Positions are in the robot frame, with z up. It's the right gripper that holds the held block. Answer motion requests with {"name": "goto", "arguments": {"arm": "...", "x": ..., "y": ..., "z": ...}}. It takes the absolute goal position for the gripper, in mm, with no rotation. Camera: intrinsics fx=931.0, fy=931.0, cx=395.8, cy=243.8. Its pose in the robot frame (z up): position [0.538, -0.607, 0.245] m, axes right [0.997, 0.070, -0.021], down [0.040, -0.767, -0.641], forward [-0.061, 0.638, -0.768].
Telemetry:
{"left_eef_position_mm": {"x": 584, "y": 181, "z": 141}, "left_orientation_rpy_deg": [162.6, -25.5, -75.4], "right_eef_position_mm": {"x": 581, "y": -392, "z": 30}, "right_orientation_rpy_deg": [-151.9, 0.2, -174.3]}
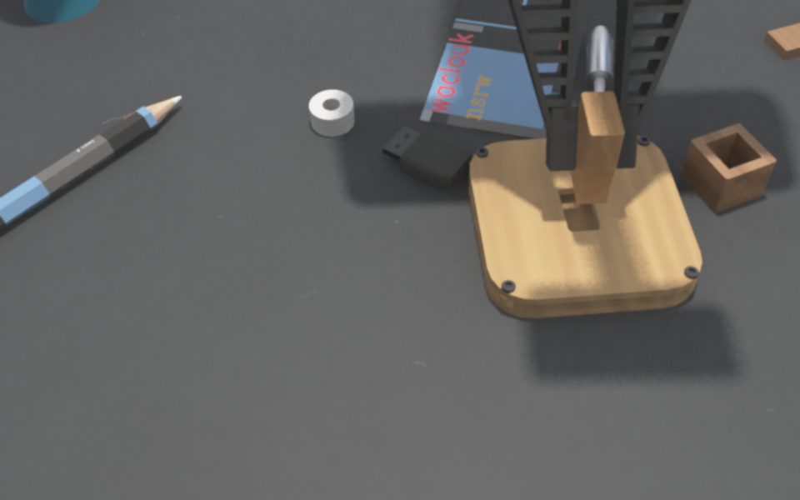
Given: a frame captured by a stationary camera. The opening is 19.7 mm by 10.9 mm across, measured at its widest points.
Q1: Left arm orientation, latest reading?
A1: [162.6, -25.5, -75.4]
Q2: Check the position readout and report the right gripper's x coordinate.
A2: 581 mm
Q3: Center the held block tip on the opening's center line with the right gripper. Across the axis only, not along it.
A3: {"name": "goto", "arguments": {"arm": "right", "x": 580, "y": -391, "z": 30}}
